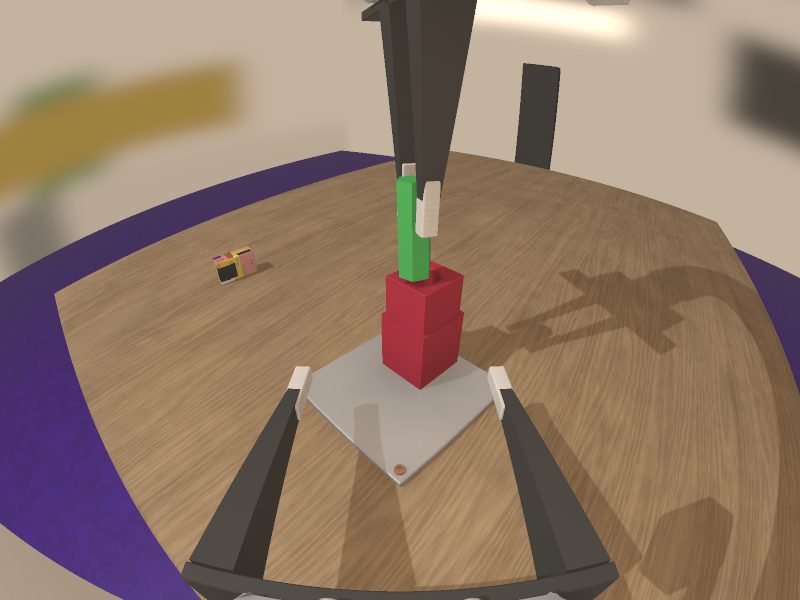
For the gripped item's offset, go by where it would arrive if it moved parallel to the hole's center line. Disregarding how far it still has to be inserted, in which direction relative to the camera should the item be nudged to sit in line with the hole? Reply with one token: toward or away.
away
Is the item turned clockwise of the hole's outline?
Yes.
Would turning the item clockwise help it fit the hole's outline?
No.
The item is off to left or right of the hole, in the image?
Left
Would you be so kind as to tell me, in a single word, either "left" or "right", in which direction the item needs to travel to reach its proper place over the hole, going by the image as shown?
right
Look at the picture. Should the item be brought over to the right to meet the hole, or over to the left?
right
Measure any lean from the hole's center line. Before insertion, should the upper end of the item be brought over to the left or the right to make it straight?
right
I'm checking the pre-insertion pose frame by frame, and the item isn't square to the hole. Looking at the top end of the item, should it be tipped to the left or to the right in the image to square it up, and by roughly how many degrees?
To the right, about 2°
